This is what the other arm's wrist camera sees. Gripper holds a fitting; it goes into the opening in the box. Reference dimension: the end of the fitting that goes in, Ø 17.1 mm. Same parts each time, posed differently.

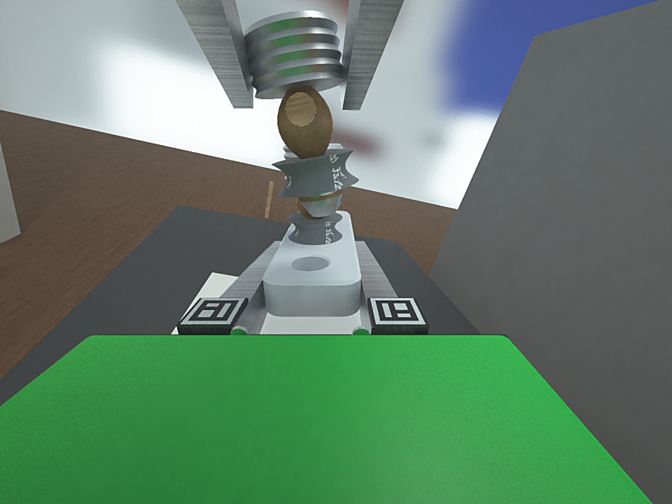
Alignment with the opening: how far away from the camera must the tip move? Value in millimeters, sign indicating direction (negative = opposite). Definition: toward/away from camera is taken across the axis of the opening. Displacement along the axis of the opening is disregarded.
7.3

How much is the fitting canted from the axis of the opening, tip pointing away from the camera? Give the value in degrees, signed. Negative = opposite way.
1
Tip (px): (324, 212)
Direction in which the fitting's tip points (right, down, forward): [0.17, 0.91, 0.39]

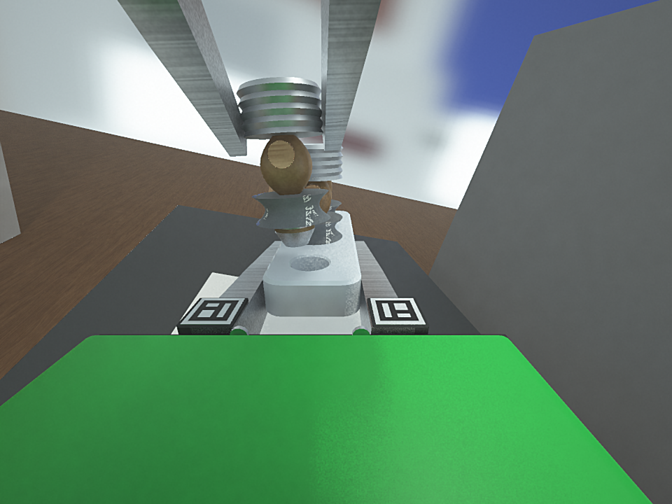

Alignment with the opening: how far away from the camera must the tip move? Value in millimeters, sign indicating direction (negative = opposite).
1.1

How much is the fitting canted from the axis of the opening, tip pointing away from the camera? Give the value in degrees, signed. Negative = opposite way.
-4
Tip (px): (296, 243)
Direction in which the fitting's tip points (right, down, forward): [0.06, 0.95, 0.32]

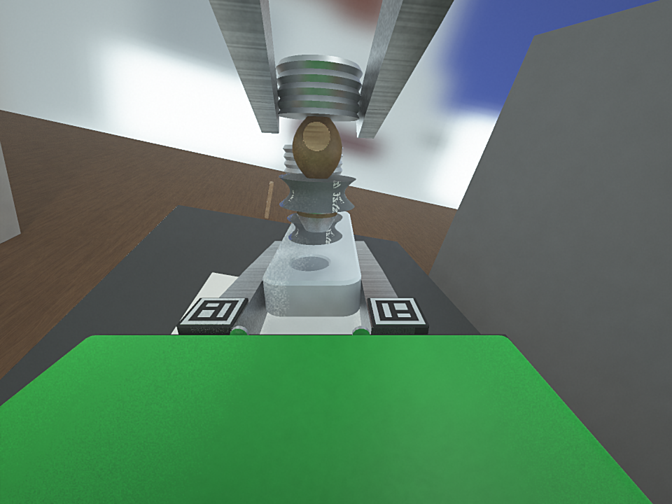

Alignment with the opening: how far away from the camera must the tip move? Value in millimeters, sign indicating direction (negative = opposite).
0.8

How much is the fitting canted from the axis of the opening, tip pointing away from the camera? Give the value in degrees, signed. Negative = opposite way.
-1
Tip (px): (316, 229)
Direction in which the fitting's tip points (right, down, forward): [-0.04, 0.93, 0.35]

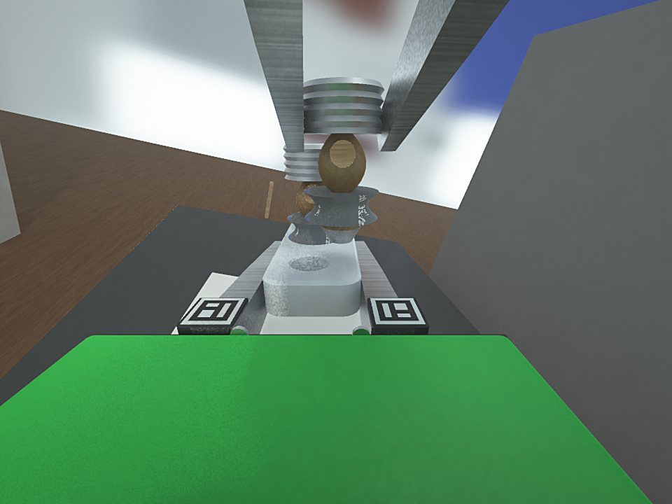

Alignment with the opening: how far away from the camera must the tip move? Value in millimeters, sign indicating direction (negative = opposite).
-0.8

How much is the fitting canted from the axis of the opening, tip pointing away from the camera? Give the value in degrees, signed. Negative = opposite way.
0
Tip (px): (340, 240)
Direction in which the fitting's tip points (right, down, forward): [0.00, 0.93, 0.37]

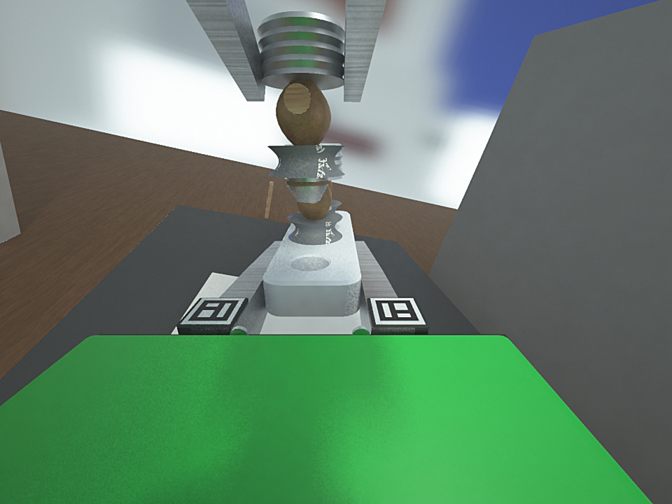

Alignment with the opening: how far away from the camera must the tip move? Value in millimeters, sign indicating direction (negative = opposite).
-2.5

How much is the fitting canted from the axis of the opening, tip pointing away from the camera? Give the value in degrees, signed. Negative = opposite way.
-1
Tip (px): (308, 200)
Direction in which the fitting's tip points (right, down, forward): [0.00, 0.94, 0.35]

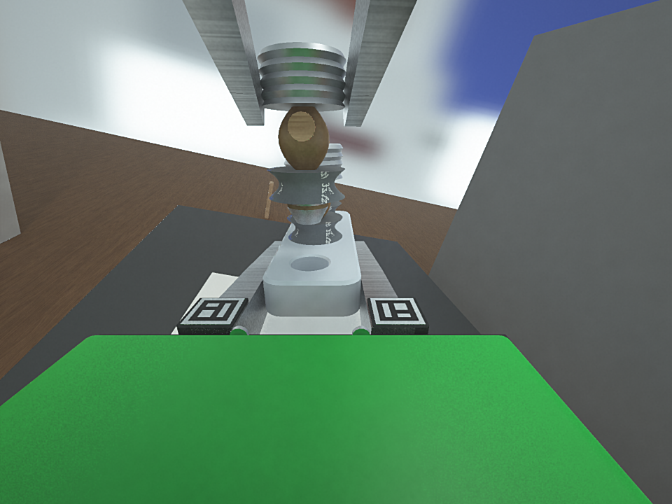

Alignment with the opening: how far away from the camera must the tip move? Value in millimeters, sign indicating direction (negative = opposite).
0.0

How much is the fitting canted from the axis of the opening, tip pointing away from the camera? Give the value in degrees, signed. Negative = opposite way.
0
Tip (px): (308, 221)
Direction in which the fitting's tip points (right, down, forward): [0.00, 0.93, 0.37]

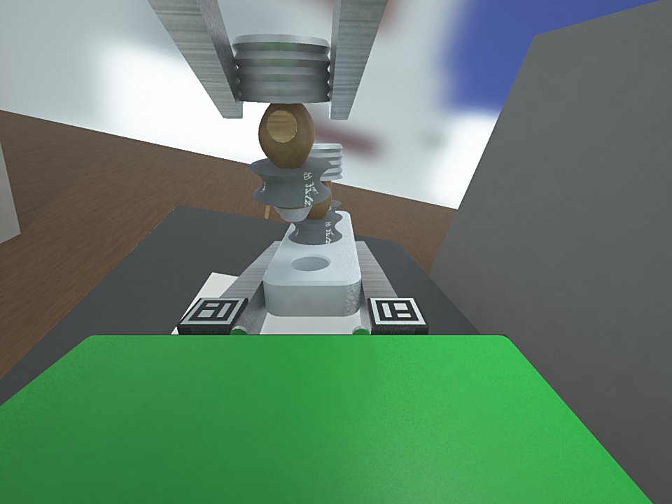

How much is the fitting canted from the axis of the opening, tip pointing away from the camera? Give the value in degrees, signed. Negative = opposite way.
10
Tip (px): (294, 216)
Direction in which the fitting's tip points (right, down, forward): [-0.01, 0.85, 0.52]

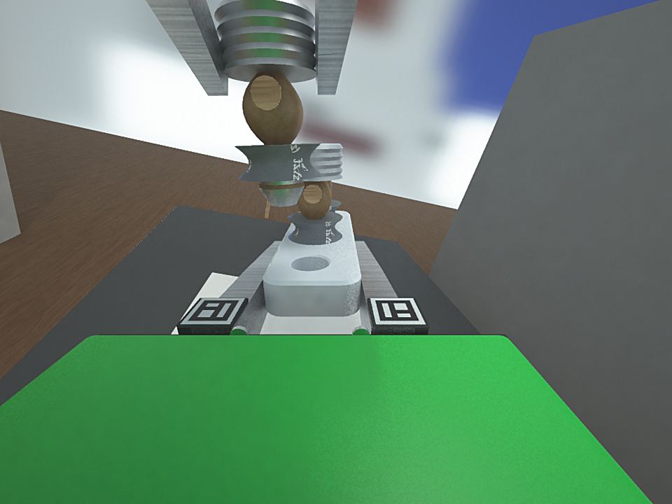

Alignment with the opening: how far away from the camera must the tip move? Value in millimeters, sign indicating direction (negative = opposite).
5.7

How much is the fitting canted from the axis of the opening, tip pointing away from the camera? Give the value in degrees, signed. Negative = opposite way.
0
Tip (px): (283, 203)
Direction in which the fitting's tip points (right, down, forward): [0.02, 0.93, 0.37]
